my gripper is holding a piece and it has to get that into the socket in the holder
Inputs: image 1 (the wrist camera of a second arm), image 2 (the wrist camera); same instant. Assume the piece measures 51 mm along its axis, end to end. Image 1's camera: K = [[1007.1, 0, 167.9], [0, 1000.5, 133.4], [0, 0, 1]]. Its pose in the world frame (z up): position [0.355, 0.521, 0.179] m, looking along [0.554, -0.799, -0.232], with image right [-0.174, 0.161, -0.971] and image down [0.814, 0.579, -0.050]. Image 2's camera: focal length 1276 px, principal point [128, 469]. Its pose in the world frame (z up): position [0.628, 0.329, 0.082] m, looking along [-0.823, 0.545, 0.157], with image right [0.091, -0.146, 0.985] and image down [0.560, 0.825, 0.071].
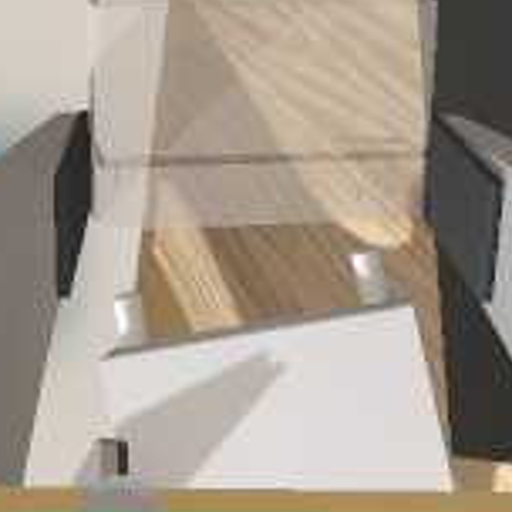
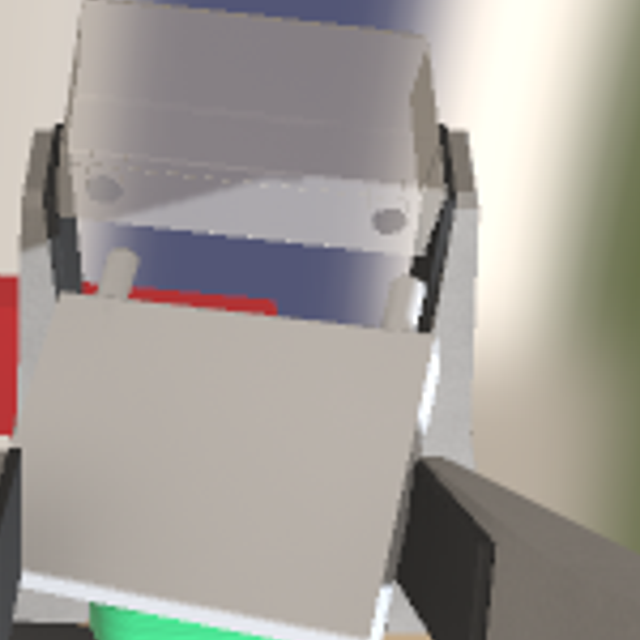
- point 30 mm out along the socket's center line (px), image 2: [243, 365]
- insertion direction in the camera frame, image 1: [0.00, -0.97, -0.25]
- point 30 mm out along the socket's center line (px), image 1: [250, 372]
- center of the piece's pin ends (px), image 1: [241, 271]
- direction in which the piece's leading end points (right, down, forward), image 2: [0.27, -0.91, 0.31]
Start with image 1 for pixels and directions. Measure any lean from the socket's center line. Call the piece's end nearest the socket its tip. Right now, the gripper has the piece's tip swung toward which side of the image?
Left
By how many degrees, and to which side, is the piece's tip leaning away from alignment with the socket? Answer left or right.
14 degrees, left
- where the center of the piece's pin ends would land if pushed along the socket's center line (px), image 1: [243, 216]
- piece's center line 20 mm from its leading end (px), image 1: [267, 388]
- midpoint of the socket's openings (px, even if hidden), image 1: [255, 211]
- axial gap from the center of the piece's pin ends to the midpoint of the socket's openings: 9.9 mm
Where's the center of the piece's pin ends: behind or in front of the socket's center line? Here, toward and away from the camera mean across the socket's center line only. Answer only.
in front
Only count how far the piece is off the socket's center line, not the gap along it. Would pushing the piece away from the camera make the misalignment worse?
No
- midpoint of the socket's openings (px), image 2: [246, 205]
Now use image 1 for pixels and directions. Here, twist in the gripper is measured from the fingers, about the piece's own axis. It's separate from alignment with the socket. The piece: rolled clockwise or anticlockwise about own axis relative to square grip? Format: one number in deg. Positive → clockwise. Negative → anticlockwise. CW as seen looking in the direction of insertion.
-18
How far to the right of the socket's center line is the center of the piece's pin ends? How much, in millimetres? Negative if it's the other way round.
-2.0
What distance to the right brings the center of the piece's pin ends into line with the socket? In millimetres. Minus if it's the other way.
2.0
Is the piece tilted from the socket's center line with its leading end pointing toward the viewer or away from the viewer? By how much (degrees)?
15° away
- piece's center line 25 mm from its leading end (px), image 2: [217, 428]
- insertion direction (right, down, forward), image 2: [0.07, -0.81, 0.58]
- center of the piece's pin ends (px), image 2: [261, 267]
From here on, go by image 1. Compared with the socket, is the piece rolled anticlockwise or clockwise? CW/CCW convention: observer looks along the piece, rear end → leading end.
anticlockwise
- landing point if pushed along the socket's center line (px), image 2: [261, 218]
